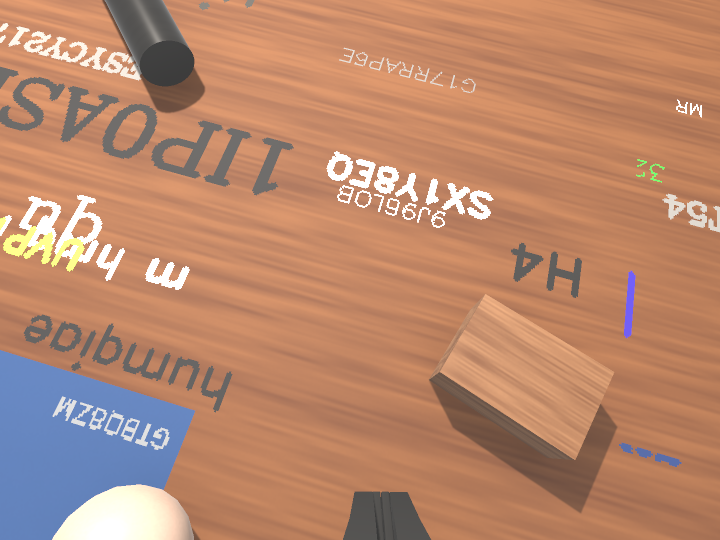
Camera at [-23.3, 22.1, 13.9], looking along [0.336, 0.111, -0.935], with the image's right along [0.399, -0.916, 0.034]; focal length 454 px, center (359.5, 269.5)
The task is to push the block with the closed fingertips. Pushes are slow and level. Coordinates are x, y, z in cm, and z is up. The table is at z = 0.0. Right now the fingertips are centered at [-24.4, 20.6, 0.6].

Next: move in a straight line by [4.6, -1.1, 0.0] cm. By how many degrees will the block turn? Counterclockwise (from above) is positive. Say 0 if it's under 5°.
-31

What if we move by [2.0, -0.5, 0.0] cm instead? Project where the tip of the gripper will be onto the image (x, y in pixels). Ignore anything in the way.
[425, 441]
